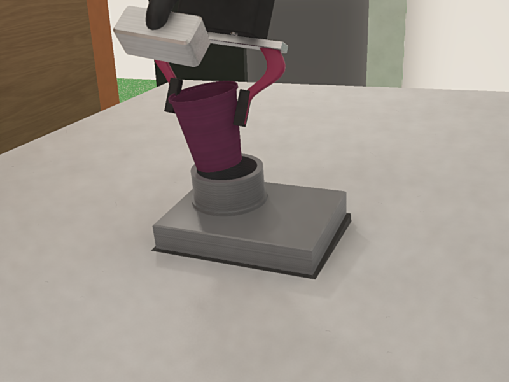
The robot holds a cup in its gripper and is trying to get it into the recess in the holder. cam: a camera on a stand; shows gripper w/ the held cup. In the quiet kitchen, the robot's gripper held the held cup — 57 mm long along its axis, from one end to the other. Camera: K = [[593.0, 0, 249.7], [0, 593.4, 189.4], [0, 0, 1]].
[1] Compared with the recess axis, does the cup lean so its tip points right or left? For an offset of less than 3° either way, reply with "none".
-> Right
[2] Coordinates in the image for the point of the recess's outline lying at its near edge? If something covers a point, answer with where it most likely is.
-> (228, 179)
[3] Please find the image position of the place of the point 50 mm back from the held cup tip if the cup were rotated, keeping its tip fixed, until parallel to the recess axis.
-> (212, 100)
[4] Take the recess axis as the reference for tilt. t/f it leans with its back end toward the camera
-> false
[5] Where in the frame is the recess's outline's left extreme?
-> (196, 170)
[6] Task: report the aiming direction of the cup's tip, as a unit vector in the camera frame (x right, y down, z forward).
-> [0.19, 0.91, 0.38]
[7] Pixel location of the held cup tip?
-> (219, 162)
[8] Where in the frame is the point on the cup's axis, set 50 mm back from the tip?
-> (205, 100)
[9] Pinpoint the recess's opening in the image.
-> (226, 167)
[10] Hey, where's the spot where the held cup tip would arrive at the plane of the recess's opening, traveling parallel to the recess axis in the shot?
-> (219, 166)
